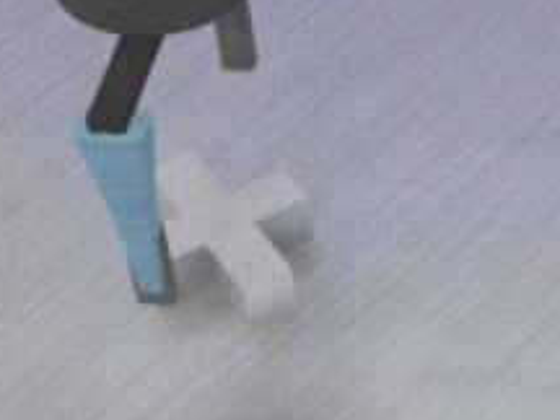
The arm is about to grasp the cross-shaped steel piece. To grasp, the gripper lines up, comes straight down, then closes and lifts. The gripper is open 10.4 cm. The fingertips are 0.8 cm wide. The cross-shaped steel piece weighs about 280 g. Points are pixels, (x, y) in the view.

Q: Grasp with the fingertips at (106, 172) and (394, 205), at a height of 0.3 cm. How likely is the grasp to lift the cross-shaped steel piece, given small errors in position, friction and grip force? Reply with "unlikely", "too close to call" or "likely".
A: unlikely
